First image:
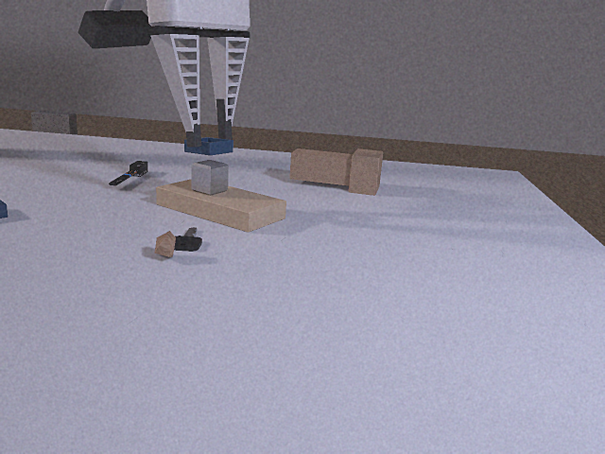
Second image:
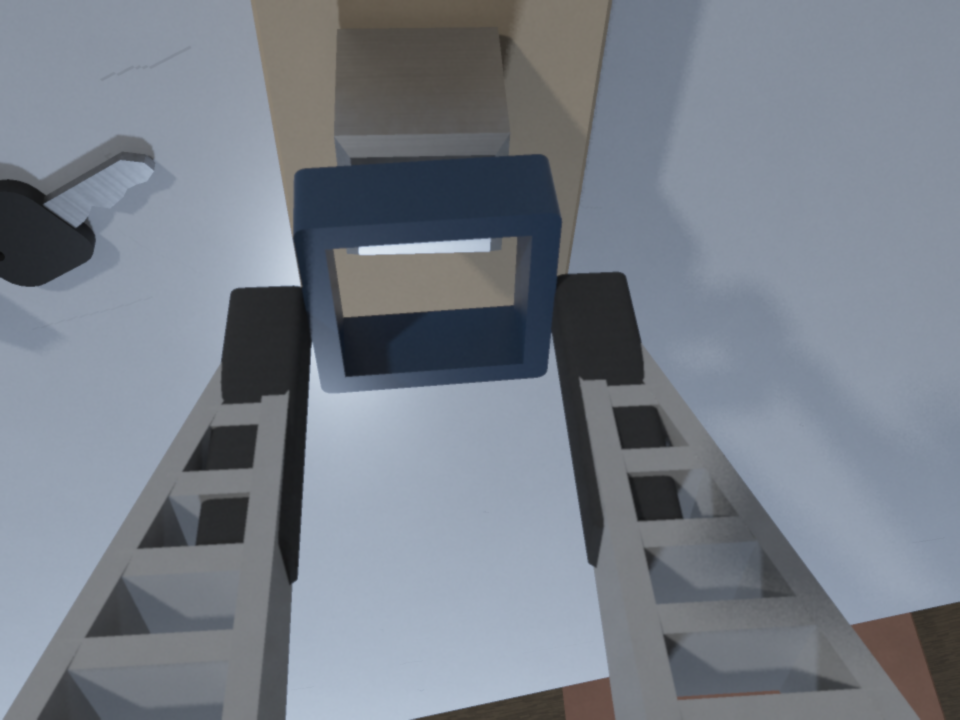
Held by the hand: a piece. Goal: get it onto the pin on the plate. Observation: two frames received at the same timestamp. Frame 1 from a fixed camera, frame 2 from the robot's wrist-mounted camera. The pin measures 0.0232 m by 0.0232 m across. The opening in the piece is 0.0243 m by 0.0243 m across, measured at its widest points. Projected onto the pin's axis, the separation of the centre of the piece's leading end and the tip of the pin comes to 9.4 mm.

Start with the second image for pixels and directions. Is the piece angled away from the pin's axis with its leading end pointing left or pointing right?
left

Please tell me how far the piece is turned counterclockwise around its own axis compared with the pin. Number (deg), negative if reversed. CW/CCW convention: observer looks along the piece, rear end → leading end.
1

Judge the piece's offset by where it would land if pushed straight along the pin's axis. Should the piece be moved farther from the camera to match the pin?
Yes

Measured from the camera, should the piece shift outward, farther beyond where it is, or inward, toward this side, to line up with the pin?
Outward

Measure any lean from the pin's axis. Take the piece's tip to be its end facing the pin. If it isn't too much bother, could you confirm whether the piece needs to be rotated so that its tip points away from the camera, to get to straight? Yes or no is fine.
No

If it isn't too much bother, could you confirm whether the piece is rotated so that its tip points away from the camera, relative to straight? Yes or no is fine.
Yes

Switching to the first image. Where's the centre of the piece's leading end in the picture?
[208, 152]

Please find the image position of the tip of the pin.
[210, 162]

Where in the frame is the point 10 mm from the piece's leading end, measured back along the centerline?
[208, 140]

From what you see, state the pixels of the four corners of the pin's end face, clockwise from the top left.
[194, 162], [209, 159], [225, 163], [210, 166]

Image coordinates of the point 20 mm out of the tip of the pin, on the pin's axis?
[210, 140]

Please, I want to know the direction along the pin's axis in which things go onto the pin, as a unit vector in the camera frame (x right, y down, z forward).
[-0.06, 0.95, 0.32]

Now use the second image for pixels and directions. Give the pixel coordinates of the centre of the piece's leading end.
[426, 250]

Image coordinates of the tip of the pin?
[424, 207]

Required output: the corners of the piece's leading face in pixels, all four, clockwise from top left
[292, 167], [549, 151], [536, 319], [321, 334]

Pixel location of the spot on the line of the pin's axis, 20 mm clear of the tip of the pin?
[429, 320]

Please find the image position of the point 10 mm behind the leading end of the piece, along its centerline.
[431, 306]

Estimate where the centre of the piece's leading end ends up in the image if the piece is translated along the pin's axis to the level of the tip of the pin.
[424, 199]

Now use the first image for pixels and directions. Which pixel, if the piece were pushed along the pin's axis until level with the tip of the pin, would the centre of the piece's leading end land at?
[208, 162]

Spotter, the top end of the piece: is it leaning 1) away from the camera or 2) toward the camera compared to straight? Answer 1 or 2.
1

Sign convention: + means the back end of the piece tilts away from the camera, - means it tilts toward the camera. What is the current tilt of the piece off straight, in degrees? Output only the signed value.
+4
